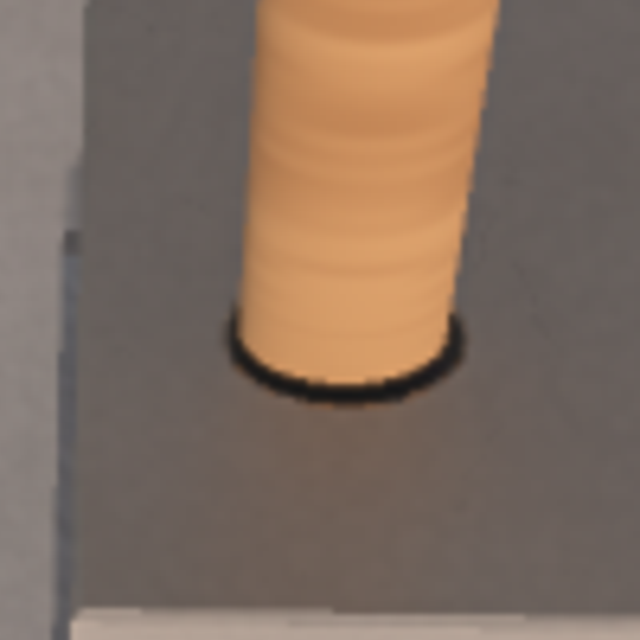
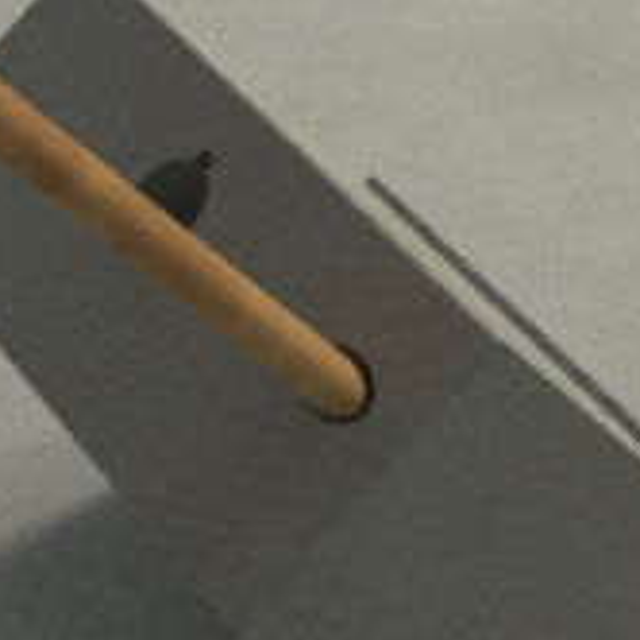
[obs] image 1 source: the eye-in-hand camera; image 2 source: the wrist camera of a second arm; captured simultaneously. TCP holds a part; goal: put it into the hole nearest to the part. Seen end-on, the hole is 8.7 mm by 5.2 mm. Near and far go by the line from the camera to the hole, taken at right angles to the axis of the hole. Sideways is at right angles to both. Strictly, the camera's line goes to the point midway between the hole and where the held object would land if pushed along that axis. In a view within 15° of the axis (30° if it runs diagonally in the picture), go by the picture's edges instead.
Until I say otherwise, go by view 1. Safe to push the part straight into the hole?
Yes. It's lined up and straight, so push it straight in.

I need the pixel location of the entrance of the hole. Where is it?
(344, 335)

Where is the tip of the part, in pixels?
(342, 329)

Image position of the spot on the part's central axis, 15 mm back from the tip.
(358, 183)

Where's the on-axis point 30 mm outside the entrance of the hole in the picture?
(382, 22)

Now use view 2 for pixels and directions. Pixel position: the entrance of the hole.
(335, 382)

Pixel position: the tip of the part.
(332, 383)

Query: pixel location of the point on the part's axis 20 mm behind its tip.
(171, 256)

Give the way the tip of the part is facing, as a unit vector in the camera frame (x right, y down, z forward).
[0.57, 0.48, 0.67]

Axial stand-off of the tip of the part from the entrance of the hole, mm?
0.2 mm

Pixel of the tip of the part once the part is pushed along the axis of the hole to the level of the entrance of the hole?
(334, 384)

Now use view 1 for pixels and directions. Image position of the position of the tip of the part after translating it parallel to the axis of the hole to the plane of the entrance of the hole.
(342, 330)
